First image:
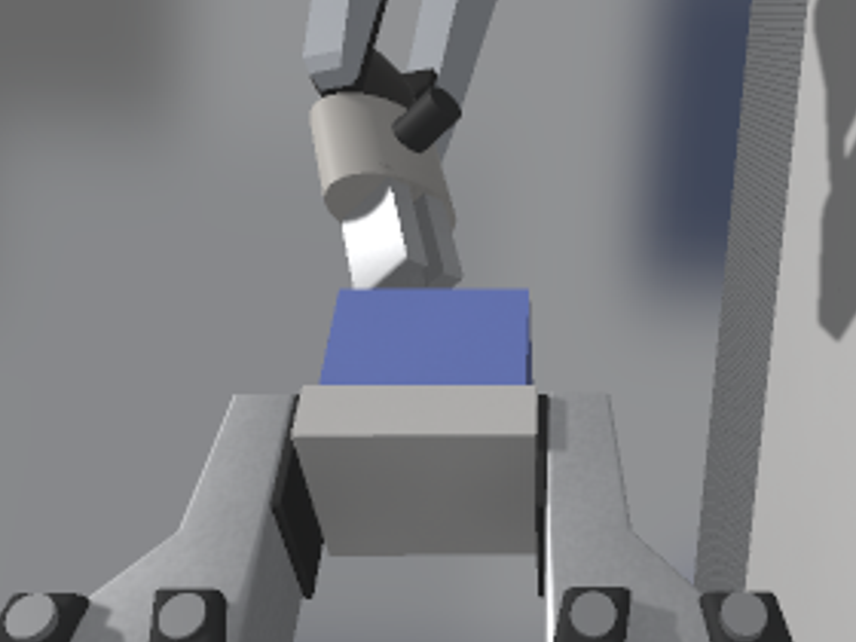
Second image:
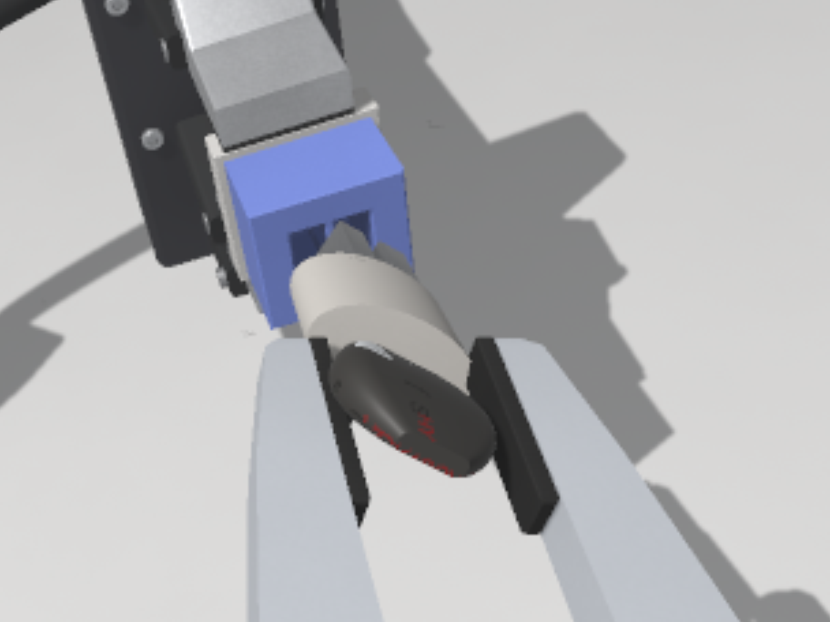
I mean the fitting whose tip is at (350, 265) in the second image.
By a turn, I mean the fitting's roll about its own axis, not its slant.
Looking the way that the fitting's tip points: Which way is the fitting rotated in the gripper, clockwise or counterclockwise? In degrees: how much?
clockwise, 26°
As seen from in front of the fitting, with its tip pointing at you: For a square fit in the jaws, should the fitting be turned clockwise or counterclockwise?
clockwise
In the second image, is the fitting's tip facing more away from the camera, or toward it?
away
